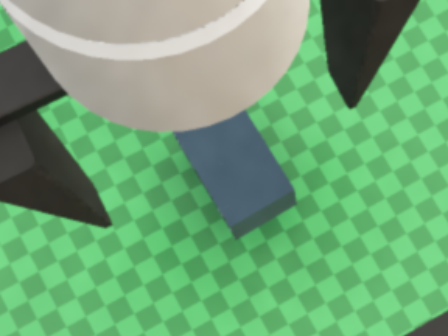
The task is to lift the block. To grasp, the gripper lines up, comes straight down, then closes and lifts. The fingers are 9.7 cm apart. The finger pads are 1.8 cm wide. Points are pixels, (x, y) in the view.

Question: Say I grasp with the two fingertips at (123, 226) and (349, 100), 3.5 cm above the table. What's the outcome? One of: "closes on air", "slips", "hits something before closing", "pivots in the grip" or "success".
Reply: closes on air
